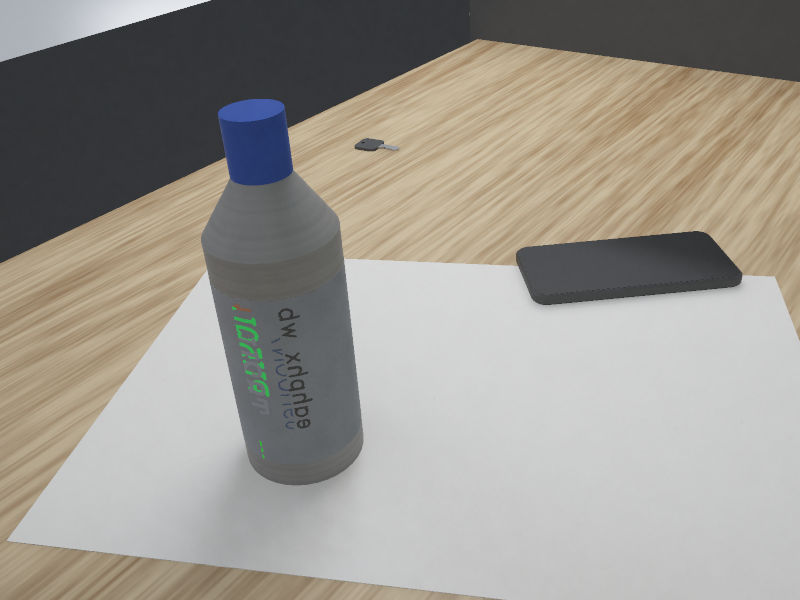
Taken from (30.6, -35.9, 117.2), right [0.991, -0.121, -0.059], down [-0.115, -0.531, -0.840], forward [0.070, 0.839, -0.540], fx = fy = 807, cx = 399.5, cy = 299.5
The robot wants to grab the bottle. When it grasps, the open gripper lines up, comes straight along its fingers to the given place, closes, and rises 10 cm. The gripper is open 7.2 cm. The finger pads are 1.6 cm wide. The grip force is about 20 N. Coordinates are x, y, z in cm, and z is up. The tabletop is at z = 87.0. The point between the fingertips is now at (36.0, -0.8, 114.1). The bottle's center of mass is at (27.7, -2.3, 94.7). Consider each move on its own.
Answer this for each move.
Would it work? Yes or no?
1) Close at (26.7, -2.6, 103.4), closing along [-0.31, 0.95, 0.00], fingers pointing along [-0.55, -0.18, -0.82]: Yes
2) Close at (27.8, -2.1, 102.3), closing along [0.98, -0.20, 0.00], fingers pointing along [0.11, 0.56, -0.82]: Yes
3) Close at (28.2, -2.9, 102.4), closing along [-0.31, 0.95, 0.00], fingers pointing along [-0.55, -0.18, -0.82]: Yes
